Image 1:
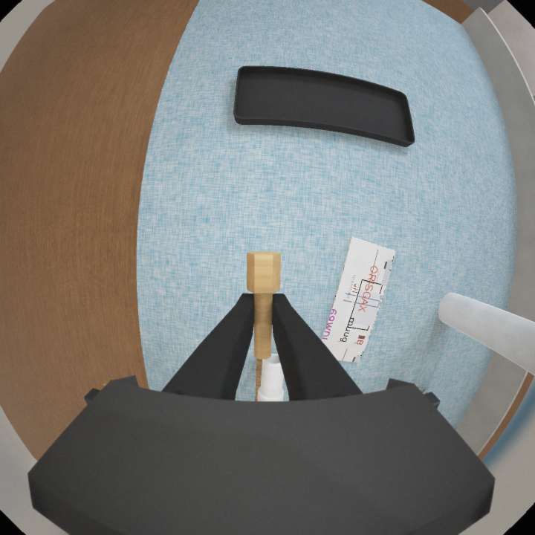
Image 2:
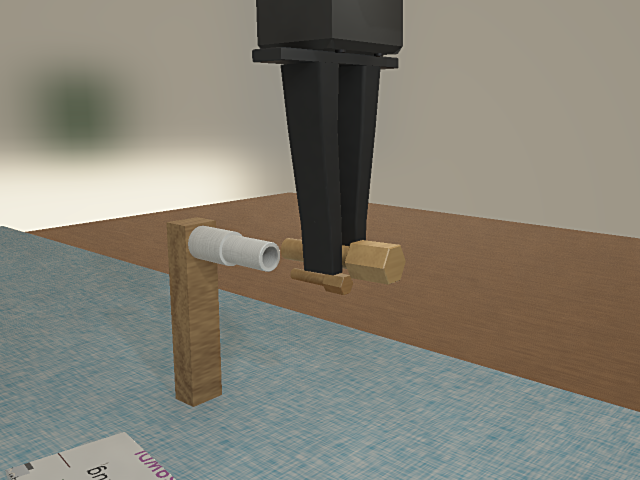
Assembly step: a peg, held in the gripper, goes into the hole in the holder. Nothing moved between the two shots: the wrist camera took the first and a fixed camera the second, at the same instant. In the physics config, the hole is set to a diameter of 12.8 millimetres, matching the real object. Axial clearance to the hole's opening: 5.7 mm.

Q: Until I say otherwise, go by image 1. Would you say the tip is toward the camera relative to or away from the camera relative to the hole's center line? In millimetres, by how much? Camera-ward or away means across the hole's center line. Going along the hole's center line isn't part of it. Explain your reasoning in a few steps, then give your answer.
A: Image 1: tip at (262, 354), hole at (274, 358)
Image 2: tip at (287, 248), hole at (270, 257)
Let g be the gap along the axis, d the offset away from image 1's camera, and s the offset to the right in image 1
s ≈ -8.7 mm
In image 1 it looks 2.3 mm out along the axis: 0.86 g + 0.51 d + 0.01 s = 2.3
In image 2 it looks -7.0 mm across the axis (down is positive): 0.96 d + 0.26 s = -7.0
Solving: g = 5.7 mm, d = -4.9 mm
So: toward, 4.9 mm

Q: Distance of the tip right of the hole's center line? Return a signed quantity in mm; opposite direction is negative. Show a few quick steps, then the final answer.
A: Tip at (262, 354), hole at (274, 358)
Gap along the axis ≈ 5.7 mm
Pushed straight in, it lands at (262, 361)
Its miss has a component of 11.6 px left
Scale that way ≈ 1.33 px/mm
Offset = 11.6 / 1.33 = 8.7 mm
So: -8.7

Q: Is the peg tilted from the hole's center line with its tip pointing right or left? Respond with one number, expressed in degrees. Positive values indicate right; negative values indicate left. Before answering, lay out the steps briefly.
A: Tip at (262, 354)
50 mm back along its center line: (263, 289)
If it were straight, that would be at (266, 289)
The difference has a component of 3.3 px left
At about 1.51 px/mm, that's 3.3 / 1.51 = 2.2 mm
Its rear end leans asin(2.2 / 50) = 3° that way, so its tip points right
So: 3

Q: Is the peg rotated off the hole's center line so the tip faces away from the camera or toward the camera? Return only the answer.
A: away
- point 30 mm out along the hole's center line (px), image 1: (277, 323)
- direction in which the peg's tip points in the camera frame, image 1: [-0.01, 0.99, 0.15]
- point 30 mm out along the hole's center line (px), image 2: (308, 265)
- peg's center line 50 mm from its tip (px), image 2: (356, 259)
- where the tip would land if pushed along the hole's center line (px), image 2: (280, 247)
